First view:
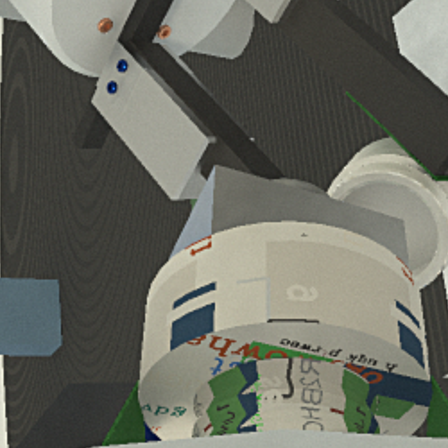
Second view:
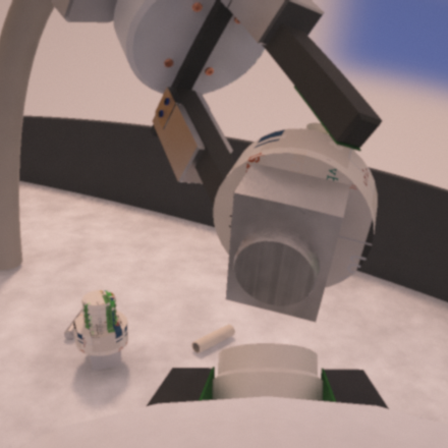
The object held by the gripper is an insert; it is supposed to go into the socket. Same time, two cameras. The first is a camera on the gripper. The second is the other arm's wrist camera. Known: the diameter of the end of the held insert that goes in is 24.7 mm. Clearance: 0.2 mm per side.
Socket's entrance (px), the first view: (384, 235)
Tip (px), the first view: (282, 217)
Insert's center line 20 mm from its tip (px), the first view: (283, 291)
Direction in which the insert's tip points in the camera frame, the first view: [-0.03, -0.84, 0.53]
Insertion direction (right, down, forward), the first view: [0.29, -0.51, 0.81]
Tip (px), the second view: (273, 275)
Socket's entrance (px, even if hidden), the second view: (268, 355)
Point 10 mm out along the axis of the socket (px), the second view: (268, 324)
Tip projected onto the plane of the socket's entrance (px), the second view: (273, 338)
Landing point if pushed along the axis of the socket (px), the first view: (308, 189)
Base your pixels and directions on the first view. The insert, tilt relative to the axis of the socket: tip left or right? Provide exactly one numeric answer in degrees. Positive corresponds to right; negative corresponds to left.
-17
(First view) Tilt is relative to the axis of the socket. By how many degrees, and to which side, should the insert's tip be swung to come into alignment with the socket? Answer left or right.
17 degrees, right
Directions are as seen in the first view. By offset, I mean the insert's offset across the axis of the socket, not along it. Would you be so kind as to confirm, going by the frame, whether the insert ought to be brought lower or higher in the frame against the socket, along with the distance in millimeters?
Lower, 9.3 mm
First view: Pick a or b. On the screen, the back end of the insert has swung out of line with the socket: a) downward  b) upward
a
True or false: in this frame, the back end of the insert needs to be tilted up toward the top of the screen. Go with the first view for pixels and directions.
True
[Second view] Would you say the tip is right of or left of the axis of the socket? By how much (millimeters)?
1.5 mm right
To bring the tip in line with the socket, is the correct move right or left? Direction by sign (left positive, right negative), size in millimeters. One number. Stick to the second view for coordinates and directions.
1.5
